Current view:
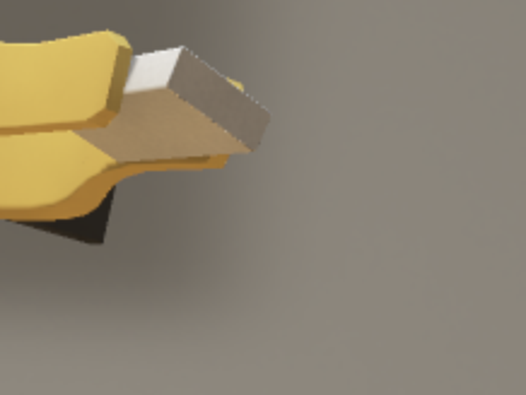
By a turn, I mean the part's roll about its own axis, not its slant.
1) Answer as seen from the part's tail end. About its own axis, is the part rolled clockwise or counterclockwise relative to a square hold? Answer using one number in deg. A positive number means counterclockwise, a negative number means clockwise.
+13
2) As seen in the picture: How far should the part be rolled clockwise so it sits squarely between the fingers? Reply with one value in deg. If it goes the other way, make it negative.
-13
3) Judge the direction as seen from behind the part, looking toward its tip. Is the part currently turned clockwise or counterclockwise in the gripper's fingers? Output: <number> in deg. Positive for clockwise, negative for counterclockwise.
-13
